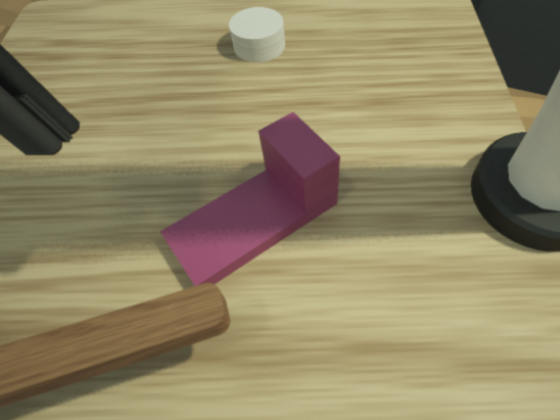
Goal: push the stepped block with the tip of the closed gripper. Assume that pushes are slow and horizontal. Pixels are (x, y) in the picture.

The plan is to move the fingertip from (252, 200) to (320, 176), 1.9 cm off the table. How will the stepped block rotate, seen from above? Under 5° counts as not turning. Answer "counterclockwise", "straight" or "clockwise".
straight
